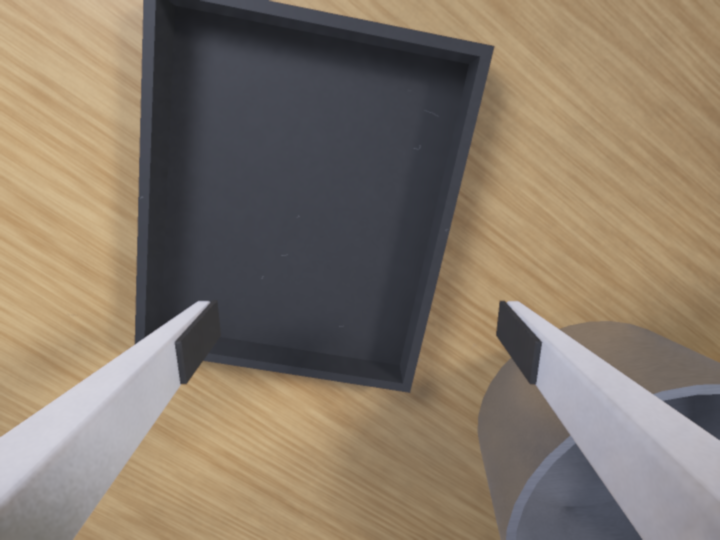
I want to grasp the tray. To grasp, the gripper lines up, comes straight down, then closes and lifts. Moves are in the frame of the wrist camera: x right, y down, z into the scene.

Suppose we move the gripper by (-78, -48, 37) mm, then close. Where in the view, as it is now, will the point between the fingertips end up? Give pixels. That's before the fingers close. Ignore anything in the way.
(159, 185)

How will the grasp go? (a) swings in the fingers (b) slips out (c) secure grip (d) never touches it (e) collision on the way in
c

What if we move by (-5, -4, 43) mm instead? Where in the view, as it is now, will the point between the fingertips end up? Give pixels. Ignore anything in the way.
(347, 297)

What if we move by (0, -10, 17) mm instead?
(358, 284)

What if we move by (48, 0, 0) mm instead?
(514, 317)

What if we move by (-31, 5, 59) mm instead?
(288, 315)

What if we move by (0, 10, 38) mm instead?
(358, 332)

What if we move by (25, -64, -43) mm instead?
(480, 28)

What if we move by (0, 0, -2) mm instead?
(357, 318)
